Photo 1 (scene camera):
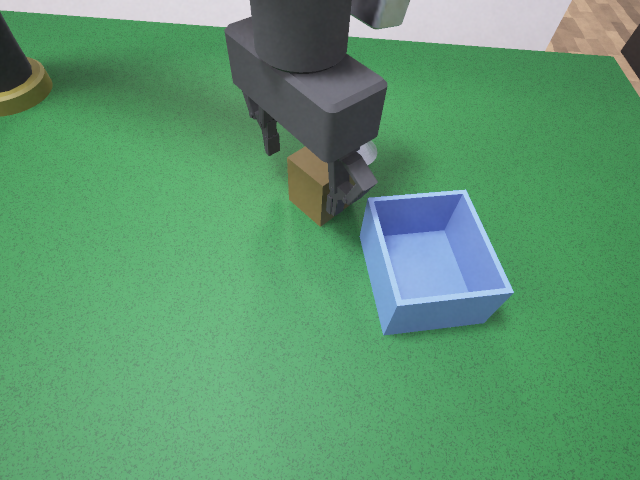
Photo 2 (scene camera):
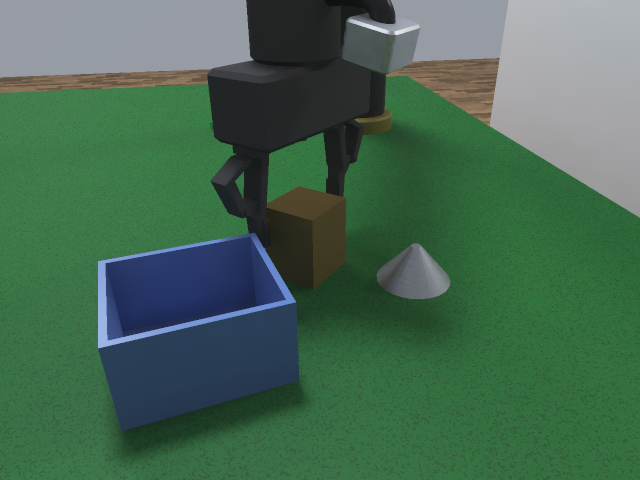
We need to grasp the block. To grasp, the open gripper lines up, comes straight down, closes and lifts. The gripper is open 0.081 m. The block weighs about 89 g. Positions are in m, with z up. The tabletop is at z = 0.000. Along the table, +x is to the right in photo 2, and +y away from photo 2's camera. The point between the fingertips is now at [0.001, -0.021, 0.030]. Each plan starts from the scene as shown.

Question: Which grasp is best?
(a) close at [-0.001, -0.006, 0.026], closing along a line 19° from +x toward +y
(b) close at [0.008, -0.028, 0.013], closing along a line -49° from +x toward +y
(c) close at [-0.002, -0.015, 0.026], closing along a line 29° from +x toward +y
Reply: (b)
